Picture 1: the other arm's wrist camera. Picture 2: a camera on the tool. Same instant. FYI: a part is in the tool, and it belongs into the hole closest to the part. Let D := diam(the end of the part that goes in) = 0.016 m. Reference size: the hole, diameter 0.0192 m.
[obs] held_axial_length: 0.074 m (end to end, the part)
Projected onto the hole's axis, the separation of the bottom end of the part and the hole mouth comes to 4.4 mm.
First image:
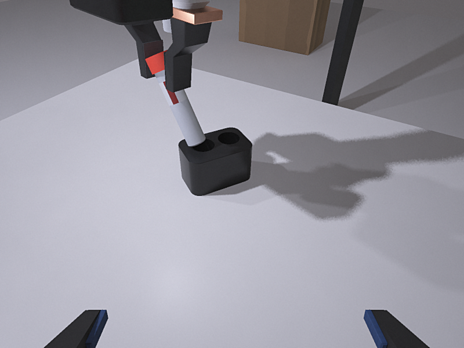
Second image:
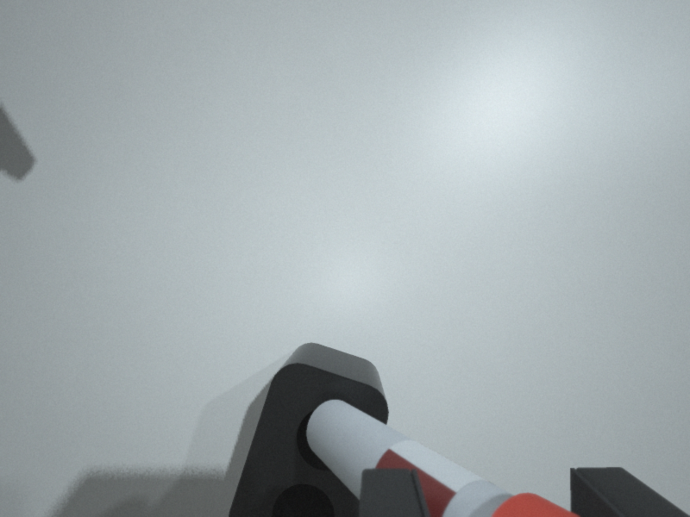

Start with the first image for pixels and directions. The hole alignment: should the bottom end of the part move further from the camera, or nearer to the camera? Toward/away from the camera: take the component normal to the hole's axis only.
Further
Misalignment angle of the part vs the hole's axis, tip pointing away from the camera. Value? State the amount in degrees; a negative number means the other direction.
-19
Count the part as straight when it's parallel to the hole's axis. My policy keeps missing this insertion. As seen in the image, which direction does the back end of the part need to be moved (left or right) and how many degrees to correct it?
Right, 20 degrees
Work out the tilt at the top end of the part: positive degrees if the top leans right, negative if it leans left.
-20°
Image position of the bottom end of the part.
(197, 142)
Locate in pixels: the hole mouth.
(203, 145)
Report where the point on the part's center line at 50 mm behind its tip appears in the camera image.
(171, 85)
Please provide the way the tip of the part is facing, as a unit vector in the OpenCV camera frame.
[0.37, 0.85, 0.37]
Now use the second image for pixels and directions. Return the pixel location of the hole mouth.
(327, 438)
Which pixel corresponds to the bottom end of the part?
(331, 427)
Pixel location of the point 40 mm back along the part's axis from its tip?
(415, 492)
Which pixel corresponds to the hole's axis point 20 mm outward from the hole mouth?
(321, 476)
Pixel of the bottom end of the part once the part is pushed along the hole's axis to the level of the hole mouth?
(331, 421)
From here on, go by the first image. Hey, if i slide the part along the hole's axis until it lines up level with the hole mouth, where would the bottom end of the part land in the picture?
(197, 146)
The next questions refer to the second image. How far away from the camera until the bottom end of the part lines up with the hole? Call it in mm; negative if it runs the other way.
5.4
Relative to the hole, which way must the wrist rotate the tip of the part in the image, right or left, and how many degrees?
Right, 26 degrees
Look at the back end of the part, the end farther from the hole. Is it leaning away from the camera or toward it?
Toward it
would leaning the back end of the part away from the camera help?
yes
